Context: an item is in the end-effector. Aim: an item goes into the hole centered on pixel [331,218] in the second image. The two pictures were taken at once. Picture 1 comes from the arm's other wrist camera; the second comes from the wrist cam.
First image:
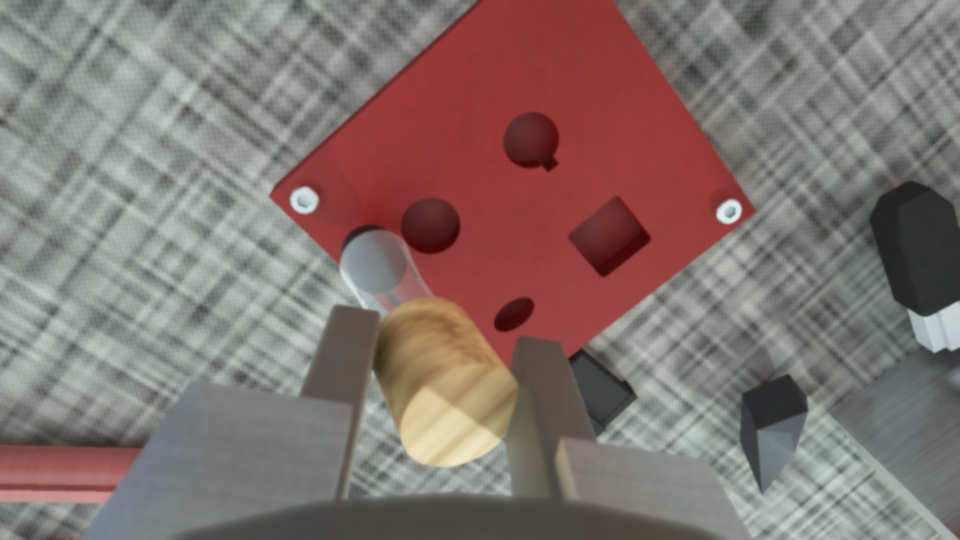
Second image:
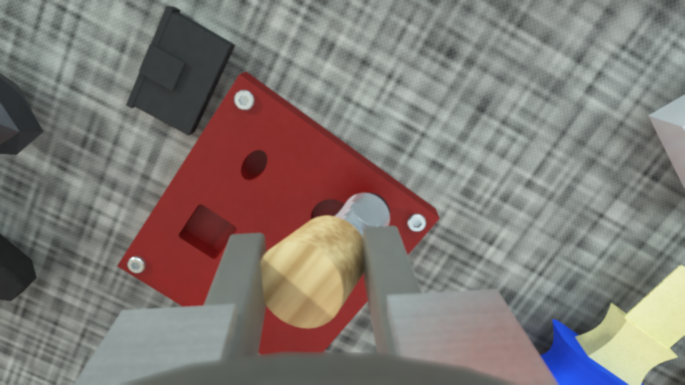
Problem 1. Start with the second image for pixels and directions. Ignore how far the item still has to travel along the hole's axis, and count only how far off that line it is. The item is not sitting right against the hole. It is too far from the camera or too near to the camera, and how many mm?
Too near to the camera, by 6.1 mm.
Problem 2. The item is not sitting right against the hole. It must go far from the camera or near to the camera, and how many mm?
Far from the camera, by 6.1 mm.
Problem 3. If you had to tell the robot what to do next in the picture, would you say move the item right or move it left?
I'd say move it left.
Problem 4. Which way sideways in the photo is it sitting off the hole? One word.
right
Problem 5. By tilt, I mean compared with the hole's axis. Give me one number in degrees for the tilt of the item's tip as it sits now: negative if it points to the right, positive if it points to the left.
-17°
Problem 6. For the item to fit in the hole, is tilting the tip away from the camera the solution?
No
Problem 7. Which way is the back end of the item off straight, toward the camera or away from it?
Toward the camera, by 3°.
